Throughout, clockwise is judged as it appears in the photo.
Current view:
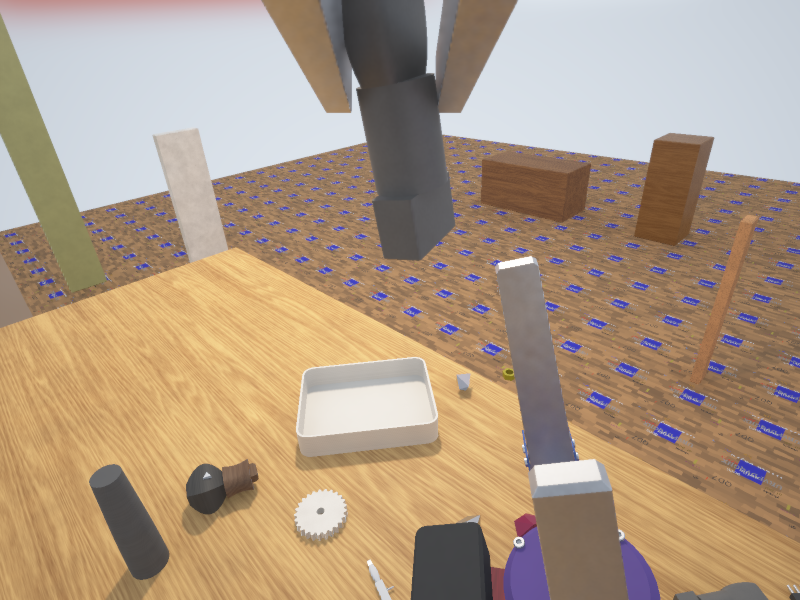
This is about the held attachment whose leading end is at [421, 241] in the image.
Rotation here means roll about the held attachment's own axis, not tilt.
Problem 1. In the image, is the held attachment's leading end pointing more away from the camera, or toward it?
away

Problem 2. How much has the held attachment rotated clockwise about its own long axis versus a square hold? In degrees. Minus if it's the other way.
28
